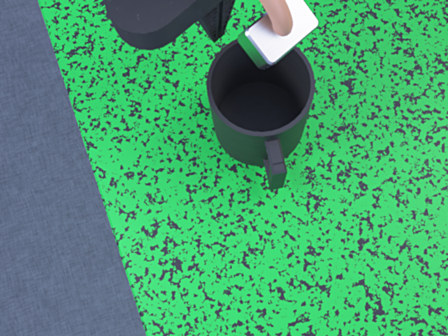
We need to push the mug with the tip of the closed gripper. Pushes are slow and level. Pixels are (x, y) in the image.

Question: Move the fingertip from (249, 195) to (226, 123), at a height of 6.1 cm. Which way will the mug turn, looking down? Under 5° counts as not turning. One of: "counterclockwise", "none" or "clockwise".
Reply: clockwise
